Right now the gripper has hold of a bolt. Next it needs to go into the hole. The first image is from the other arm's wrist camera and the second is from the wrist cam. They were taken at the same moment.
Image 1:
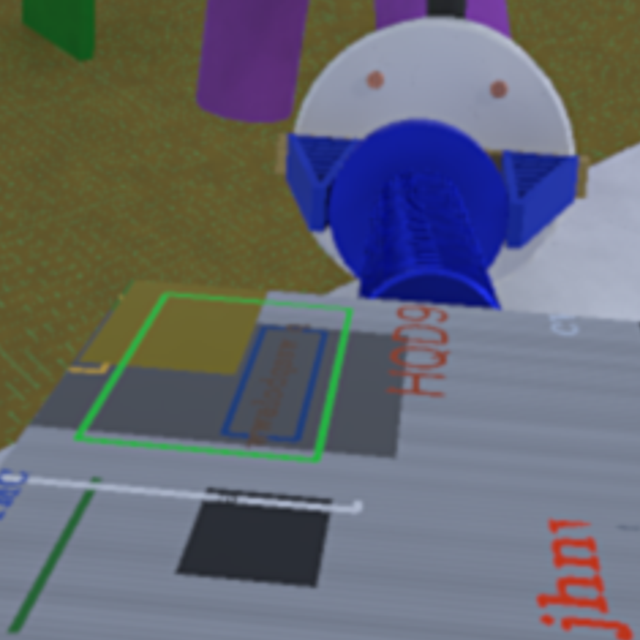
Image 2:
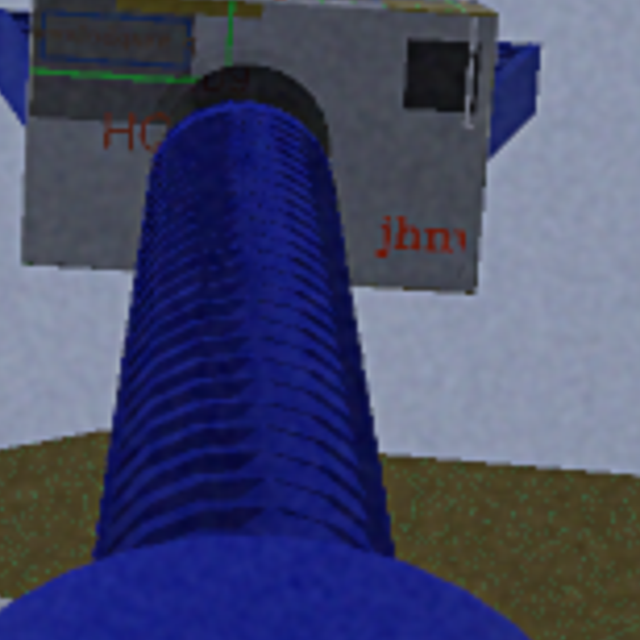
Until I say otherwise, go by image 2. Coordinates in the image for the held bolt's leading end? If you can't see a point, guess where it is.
(240, 186)
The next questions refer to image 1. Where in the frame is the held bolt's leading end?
(430, 346)
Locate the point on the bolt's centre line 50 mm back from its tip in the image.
(422, 259)
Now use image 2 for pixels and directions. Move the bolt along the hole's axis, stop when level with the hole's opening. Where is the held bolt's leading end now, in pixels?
(245, 148)
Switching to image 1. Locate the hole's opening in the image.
(422, 469)
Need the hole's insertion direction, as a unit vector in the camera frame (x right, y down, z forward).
[-0.07, 0.30, -0.95]
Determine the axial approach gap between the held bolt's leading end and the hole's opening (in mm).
26 mm
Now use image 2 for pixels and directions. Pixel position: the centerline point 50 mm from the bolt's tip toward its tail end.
(242, 422)
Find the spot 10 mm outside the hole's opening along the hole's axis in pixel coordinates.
(245, 162)
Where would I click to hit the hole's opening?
(246, 149)
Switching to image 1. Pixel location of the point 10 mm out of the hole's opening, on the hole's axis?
(425, 416)
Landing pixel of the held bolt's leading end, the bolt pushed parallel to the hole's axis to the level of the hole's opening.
(423, 468)
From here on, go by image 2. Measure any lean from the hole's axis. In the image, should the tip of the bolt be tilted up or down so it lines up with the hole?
down
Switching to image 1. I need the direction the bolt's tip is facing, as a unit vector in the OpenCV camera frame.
[-0.02, 0.12, -0.99]
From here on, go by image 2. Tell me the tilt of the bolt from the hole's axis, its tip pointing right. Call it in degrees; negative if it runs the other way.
-1.5
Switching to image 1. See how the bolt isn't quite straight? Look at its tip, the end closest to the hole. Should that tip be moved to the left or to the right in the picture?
Left
